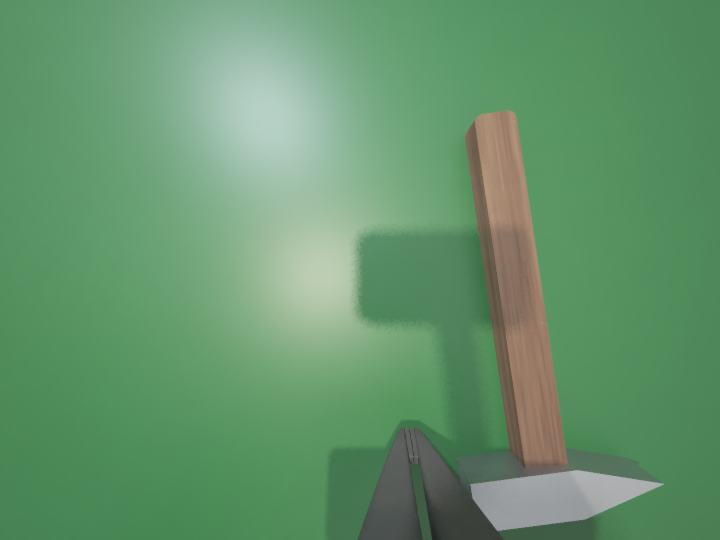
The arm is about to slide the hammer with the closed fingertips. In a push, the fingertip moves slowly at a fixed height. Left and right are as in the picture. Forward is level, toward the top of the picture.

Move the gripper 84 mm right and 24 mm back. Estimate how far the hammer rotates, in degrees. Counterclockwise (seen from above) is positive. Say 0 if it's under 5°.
0
